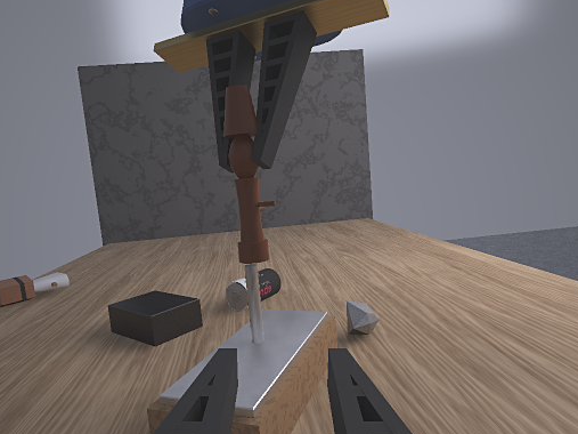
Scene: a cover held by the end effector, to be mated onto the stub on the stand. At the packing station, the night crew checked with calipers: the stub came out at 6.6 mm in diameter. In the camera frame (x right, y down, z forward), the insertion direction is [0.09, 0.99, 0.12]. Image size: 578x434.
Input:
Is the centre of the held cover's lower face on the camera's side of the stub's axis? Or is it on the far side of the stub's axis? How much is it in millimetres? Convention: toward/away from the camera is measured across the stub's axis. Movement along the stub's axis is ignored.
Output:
Unclear from this view: somewhere between 5.0 mm to the camera's side and 8.0 mm to the far side. I'd look again from closer, or from another side.
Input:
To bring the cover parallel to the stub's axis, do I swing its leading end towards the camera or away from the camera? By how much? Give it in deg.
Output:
1 degree away
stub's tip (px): [250, 265]
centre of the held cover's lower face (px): [254, 260]
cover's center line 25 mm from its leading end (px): [249, 211]
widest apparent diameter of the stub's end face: 13 px
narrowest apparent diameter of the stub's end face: 3 px
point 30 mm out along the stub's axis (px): [244, 207]
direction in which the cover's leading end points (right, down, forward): [0.09, 0.99, 0.11]
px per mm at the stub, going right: 1.9
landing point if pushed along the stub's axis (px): [254, 265]
